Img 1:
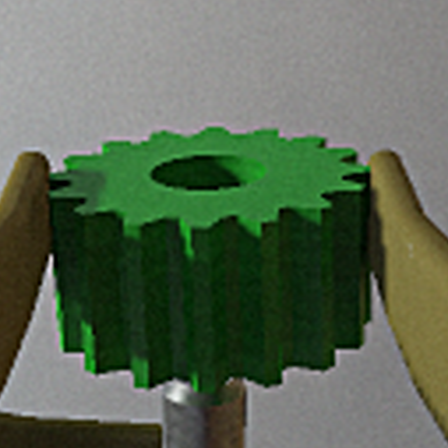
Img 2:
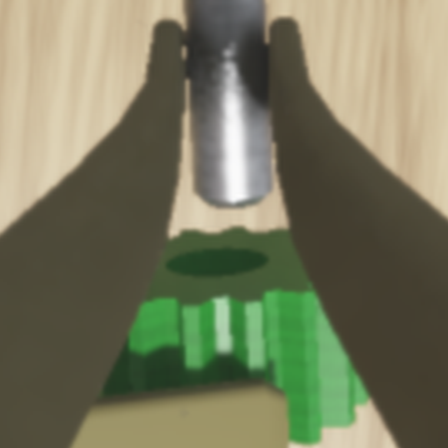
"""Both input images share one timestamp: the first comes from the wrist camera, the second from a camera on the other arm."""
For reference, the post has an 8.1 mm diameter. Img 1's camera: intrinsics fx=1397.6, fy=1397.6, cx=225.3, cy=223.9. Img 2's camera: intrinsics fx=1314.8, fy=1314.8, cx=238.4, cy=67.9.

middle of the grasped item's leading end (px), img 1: (214, 322)
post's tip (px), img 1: (204, 375)
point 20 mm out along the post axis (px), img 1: (203, 176)
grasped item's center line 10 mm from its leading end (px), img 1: (210, 221)
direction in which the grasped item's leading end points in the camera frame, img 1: [0.04, 0.94, 0.34]
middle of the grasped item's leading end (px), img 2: (217, 261)
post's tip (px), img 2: (233, 201)
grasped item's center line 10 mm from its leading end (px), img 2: (222, 357)
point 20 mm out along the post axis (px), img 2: (242, 392)
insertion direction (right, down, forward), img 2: [-0.04, -0.99, -0.16]
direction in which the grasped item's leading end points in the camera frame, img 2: [-0.05, -0.99, -0.13]
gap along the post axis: 6.3 mm
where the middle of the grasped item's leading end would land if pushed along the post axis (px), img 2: (214, 201)
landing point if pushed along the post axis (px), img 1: (214, 383)

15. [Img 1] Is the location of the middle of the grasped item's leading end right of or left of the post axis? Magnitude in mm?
1.0 mm right

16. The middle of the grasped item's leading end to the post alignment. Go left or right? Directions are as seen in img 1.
left

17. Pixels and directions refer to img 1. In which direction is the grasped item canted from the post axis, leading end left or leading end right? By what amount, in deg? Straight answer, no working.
2.1 degrees right

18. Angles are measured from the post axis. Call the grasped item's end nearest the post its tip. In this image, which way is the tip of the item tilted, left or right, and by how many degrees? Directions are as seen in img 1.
Right, 2.1 degrees

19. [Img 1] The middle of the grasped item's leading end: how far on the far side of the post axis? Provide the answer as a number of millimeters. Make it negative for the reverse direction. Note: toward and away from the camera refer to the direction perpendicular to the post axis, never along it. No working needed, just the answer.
-1.8

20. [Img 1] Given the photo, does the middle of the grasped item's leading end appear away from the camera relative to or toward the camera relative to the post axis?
toward

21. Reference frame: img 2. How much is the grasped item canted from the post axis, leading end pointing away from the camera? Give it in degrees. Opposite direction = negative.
+2.0

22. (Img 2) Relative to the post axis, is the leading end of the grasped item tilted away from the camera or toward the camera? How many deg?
2.0 degrees away
